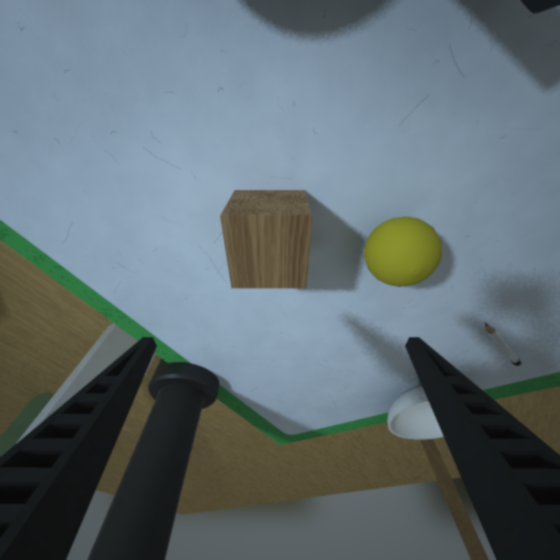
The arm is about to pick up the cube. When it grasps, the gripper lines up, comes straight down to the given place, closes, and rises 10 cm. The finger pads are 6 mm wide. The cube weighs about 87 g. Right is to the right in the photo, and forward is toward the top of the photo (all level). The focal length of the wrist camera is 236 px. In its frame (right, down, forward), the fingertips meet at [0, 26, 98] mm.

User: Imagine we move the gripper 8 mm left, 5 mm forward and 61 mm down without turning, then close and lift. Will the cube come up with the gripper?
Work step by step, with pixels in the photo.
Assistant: Open fingertips: [181, 257] and [352, 256]
Their height above the table: 57 mm
Way in: clear.
Between the pads: nothing. They close 4 mm short of it.
Answer: No.

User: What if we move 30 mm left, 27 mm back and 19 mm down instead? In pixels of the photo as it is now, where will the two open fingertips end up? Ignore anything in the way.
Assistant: [131, 346] and [322, 346]

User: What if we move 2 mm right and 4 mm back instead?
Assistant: [162, 347] and [409, 347]

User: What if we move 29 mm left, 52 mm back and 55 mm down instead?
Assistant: [170, 327] and [313, 327]

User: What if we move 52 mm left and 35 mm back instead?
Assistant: [73, 386] and [281, 386]

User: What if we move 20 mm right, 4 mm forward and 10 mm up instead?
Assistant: [194, 357] and [476, 357]

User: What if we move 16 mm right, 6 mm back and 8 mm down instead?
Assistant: [201, 336] and [430, 336]

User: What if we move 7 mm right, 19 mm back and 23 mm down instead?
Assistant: [196, 330] and [390, 330]
